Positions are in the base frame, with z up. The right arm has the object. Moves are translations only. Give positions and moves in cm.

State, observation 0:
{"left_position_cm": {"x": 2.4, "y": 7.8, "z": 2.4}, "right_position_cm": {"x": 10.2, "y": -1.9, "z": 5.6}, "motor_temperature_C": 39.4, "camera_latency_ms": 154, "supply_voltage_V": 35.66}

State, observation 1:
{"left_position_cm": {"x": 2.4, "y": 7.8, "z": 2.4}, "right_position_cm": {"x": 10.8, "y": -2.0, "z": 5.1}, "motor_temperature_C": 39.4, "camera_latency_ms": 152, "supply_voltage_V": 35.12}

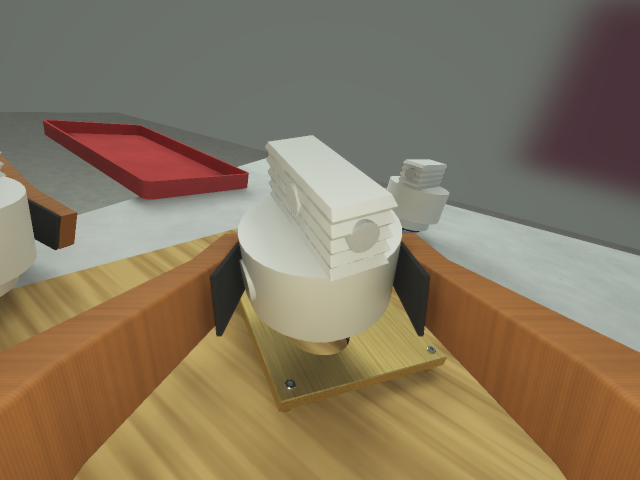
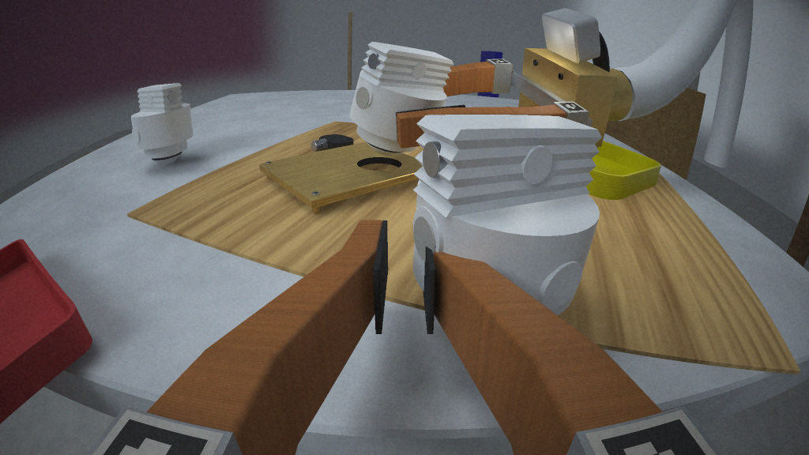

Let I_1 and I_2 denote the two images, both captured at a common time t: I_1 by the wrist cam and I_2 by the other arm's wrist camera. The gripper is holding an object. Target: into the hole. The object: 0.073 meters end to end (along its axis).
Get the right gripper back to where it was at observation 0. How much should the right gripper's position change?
{"x": -0.6, "y": 0.1, "z": 0.5}

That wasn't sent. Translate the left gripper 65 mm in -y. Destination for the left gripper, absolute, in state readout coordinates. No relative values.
{"x": 2.4, "y": 1.3, "z": 2.4}
